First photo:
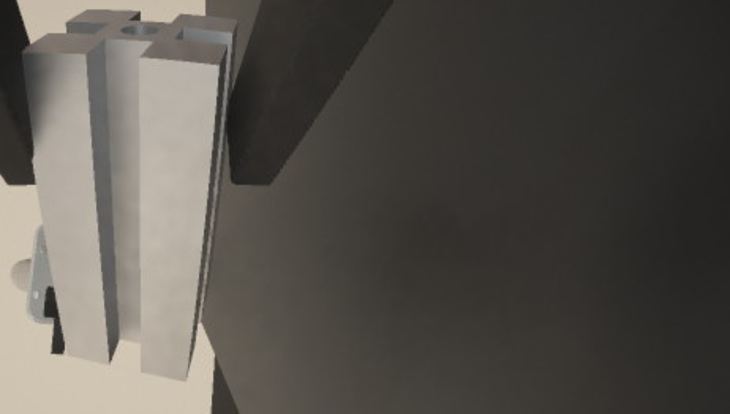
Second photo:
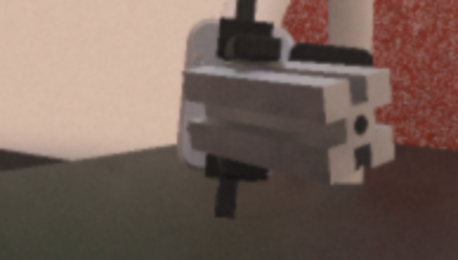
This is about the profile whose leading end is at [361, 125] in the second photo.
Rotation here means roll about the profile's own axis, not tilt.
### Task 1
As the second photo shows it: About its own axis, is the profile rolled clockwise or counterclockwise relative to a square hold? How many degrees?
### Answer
15° counterclockwise

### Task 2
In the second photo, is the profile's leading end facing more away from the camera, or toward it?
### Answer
Toward
